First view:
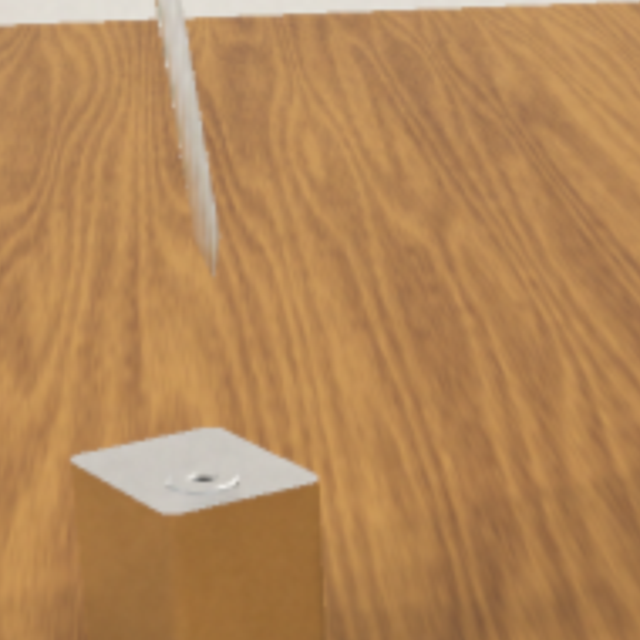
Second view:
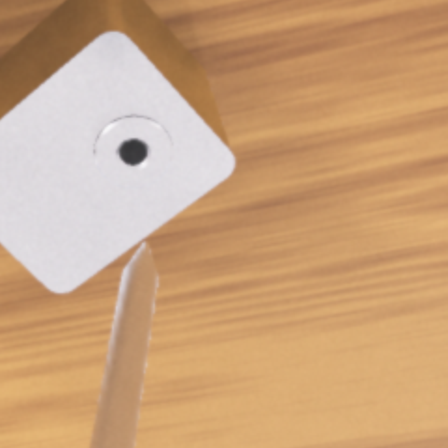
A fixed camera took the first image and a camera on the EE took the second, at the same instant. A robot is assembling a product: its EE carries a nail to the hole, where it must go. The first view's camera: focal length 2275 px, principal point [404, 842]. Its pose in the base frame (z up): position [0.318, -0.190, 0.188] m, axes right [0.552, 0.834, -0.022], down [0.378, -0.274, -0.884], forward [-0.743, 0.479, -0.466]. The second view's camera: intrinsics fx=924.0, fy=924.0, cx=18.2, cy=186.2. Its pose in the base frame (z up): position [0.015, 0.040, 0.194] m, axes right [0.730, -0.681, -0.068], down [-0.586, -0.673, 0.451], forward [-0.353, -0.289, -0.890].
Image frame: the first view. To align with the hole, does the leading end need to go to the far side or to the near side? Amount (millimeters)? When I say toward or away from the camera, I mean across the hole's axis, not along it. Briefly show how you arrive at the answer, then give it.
The first view: leading end at [213, 277], hole at [203, 477]
The second view: leading end at [145, 243], hole at [133, 154]
Let g be the gap along the axis, d the offset away from the first view's camera, and s the offset to the right in the first view
s ≈ 4.0 mm
In the first view it looks 32.9 mm out along the axis: 0.95 g + 0.32 d = 32.9
In the second view it looks 0.4 mm across the axis (right is positive): -0.99 d - 0.11 s = 0.4
Solving: g = 34.9 mm, d = -0.8 mm
So: Far side, 0.8 mm
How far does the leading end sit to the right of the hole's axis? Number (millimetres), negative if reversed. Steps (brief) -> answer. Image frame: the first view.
Leading end at [213, 277], hole at [203, 477]
Gap along the axis ≈ 35.0 mm
Pushed straight in, it lands at [226, 477]
Its miss has a component of 23.1 px right
Scale that way ≈ 5.74 px/mm
Offset = 23.1 / 5.74 = 4.0 mm
So: 4.0
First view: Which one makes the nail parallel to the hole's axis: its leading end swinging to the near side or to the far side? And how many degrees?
Far side, 10°
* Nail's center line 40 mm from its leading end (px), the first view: [172, 25]
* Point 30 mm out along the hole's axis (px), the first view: [191, 306]
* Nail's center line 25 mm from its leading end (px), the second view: [120, 395]
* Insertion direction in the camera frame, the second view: [0.07, -0.45, 0.89]
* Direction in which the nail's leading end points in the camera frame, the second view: [0.21, -0.57, 0.80]
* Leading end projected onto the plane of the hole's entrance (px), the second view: [133, 130]
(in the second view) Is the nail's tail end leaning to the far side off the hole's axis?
Yes
